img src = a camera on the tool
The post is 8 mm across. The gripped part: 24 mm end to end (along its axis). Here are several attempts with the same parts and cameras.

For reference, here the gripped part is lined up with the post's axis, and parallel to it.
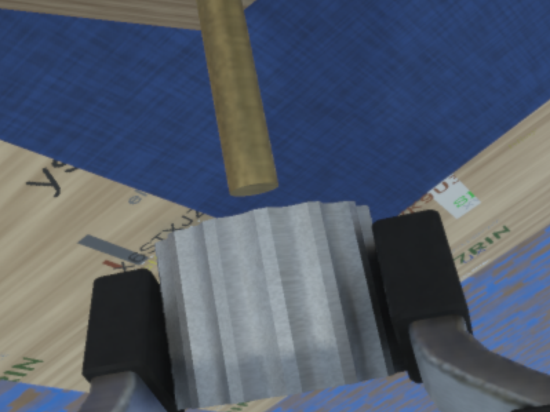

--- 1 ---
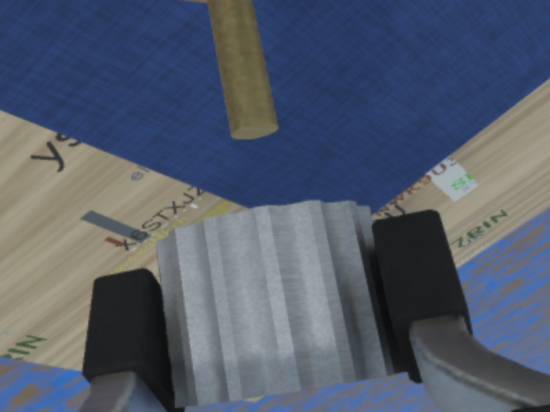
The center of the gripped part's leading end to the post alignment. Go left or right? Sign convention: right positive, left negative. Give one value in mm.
1.7
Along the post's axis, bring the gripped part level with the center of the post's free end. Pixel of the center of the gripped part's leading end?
[244, 130]
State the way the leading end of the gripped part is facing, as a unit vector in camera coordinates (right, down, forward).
[-0.14, -0.92, 0.37]

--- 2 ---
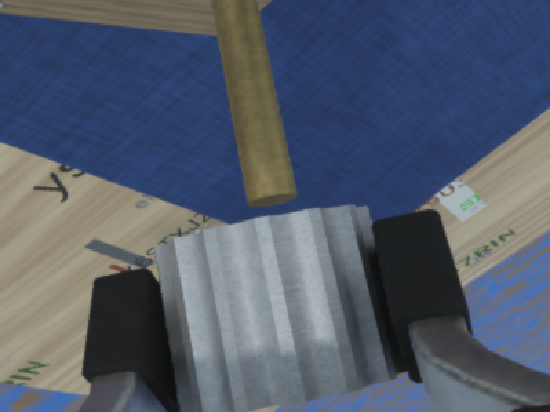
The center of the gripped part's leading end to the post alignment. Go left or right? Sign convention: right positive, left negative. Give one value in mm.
2.7
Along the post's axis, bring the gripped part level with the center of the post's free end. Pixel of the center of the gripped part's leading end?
[255, 202]
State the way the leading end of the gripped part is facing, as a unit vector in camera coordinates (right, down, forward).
[-0.18, -0.94, 0.29]

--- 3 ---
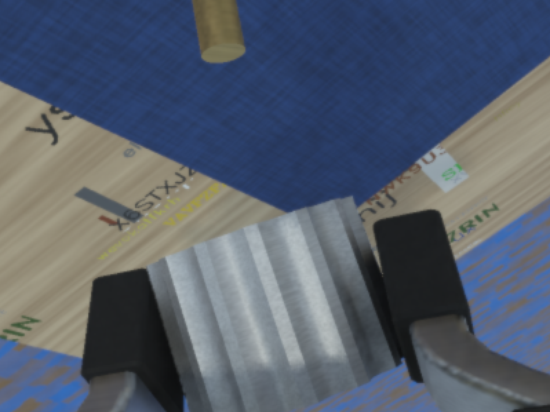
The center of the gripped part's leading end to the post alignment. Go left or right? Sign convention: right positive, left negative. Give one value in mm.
0.9
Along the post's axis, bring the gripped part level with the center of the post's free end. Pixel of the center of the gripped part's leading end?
[216, 43]
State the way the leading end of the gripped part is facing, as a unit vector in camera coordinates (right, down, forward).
[-0.31, -0.92, 0.25]

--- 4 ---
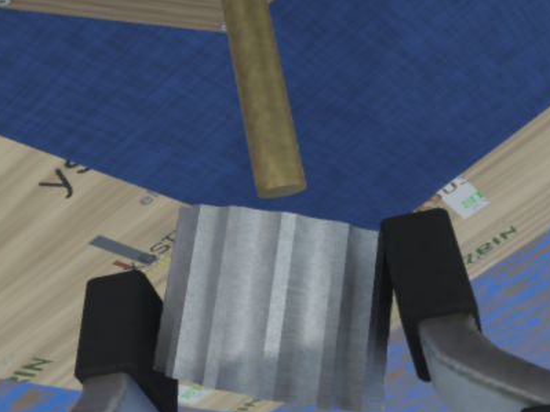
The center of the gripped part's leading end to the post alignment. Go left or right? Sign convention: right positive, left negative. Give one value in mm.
0.4
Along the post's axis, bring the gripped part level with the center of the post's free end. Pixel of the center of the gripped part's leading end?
[279, 190]
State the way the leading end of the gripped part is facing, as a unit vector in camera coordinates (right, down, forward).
[0.16, -0.95, 0.27]

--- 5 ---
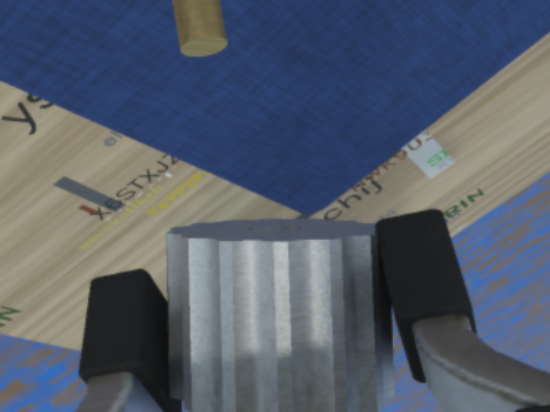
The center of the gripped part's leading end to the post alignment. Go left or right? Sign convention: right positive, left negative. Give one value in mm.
-6.1
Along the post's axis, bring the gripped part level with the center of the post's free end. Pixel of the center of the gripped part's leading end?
[239, 42]
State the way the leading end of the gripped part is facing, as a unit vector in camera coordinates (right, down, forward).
[-0.02, -1.00, 0.09]

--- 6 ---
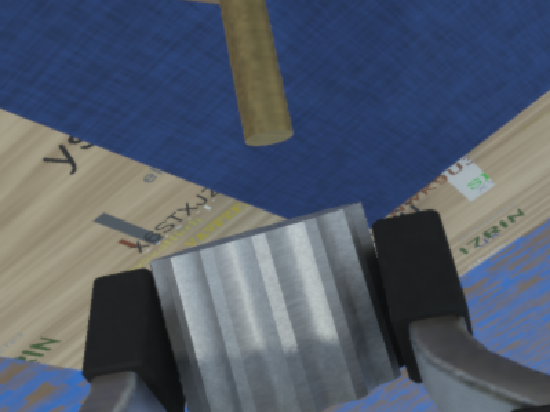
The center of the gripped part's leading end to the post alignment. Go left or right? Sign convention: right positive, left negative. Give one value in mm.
5.1
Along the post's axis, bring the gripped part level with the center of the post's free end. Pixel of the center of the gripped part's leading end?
[238, 141]
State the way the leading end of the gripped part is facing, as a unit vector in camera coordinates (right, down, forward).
[-0.27, -0.95, 0.17]

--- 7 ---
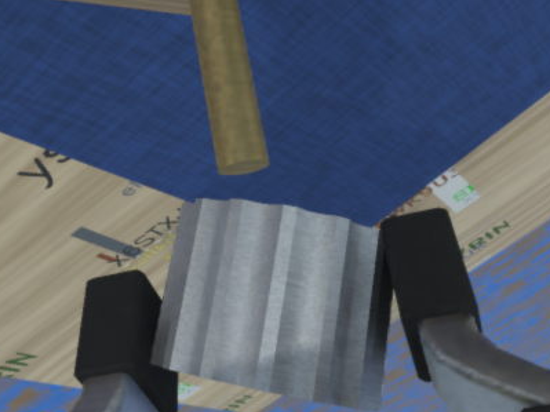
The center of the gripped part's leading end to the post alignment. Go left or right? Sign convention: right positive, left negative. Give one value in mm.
-5.0
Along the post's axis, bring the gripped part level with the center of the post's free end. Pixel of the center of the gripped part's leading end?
[276, 170]
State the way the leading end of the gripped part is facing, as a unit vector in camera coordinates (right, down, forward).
[0.19, -0.93, 0.32]
